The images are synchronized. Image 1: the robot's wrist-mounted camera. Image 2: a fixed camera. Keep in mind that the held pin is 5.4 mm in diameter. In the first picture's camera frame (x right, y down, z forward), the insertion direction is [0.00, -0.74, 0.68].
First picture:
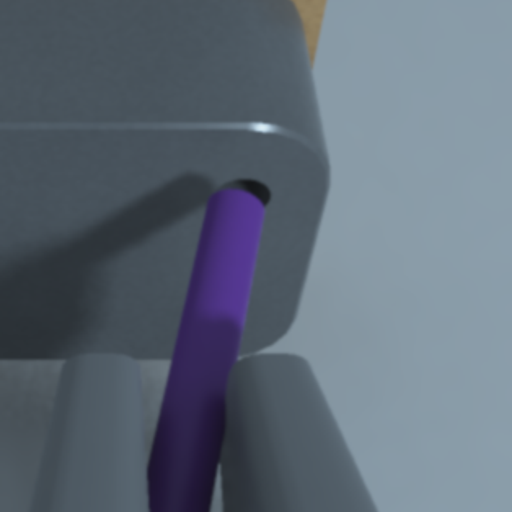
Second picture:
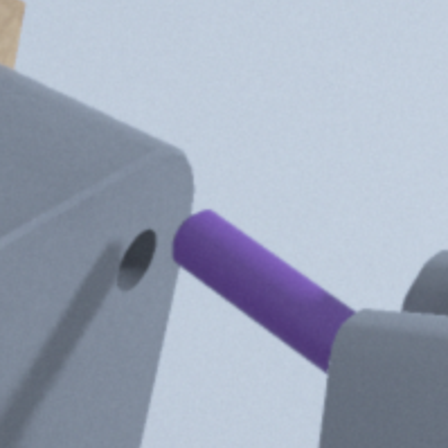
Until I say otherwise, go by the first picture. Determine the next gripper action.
Tilt the held pin's back end 14° right, pivoting on its tip. Move the held pin 0.06 cm right and 0.58 cm away from the camera. Then slide it straight in.
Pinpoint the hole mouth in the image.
(241, 197)
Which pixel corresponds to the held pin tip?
(236, 203)
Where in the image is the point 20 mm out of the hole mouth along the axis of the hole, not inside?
(262, 376)
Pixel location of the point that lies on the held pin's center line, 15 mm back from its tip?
(208, 341)
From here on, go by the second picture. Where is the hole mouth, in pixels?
(137, 260)
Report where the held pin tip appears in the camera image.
(191, 235)
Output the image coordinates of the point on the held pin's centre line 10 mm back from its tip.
(277, 296)
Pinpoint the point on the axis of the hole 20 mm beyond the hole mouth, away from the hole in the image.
(341, 363)
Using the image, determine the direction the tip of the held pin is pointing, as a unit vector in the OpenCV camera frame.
[-0.60, -0.43, 0.68]
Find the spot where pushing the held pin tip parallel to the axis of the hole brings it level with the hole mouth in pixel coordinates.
(139, 209)
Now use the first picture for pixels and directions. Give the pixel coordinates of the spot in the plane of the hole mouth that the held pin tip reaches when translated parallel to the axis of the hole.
(231, 160)
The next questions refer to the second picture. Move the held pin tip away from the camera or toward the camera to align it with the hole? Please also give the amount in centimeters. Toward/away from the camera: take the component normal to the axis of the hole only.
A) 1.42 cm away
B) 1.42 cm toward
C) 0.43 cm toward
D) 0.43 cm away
D
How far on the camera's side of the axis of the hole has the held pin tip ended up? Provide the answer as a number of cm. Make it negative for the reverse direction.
0.43
